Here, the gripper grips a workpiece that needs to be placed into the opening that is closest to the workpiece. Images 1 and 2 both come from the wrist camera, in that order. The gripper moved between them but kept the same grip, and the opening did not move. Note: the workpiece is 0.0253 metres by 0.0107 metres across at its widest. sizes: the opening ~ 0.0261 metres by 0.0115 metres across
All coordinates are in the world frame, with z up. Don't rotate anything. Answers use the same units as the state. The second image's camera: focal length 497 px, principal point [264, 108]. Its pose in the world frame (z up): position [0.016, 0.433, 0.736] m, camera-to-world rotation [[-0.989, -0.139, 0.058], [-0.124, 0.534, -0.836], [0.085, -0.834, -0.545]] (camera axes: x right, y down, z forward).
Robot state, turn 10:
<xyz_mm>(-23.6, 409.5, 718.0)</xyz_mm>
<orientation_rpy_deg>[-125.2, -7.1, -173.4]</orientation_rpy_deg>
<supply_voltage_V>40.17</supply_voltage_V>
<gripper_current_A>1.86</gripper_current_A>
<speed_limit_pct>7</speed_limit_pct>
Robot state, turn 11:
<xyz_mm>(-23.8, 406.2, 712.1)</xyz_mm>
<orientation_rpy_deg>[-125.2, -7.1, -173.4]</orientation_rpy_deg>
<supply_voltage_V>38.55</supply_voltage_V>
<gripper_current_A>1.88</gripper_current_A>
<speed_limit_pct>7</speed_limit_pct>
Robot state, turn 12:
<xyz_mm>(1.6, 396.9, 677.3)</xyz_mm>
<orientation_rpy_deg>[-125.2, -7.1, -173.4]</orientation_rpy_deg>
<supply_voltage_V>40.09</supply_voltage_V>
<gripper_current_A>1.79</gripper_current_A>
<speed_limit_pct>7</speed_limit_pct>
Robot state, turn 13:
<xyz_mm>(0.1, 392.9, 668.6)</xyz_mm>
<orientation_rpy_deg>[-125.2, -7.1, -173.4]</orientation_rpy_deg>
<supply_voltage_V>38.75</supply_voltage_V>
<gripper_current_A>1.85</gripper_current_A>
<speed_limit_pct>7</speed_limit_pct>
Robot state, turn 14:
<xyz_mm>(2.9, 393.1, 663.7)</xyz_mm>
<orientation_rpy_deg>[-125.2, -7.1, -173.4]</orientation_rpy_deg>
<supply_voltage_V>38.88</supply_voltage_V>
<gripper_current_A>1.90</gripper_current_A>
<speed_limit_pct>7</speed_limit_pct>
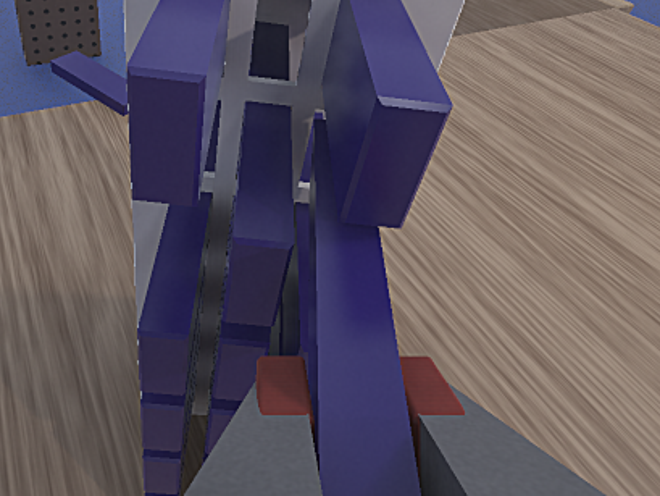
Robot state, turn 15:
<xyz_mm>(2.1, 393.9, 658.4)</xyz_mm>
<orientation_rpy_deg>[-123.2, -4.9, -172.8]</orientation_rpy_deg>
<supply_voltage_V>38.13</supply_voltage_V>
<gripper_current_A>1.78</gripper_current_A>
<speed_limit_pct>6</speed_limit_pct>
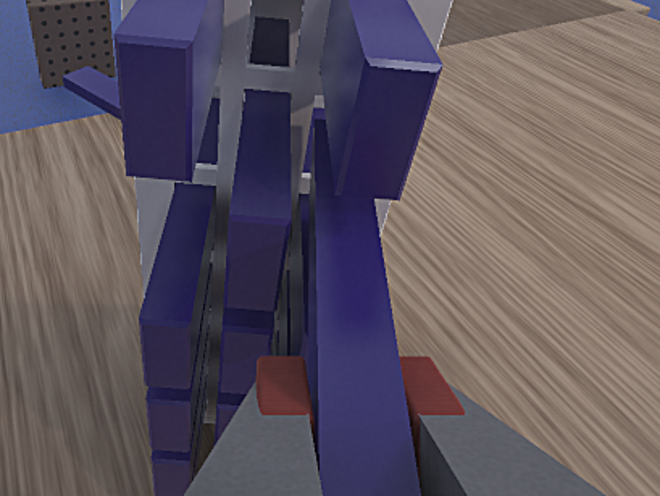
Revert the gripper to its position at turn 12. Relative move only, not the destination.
(-0.5, 3.0, 18.9)

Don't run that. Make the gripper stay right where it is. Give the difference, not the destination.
(0.0, 0.0, 0.0)

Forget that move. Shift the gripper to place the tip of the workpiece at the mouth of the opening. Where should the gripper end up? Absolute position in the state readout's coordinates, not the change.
(3.0, 385.7, 658.4)

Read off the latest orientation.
[-123.2, -4.9, -172.8]
